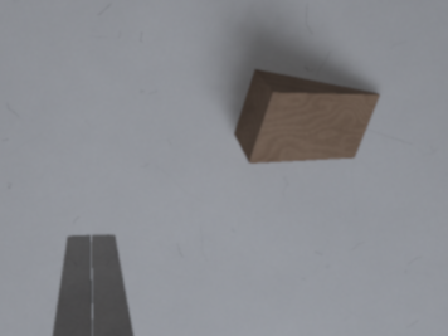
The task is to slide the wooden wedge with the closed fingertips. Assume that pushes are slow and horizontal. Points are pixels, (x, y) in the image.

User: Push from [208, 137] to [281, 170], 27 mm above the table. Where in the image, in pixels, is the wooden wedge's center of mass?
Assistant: [294, 119]

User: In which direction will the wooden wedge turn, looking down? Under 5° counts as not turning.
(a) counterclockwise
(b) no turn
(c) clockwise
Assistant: a
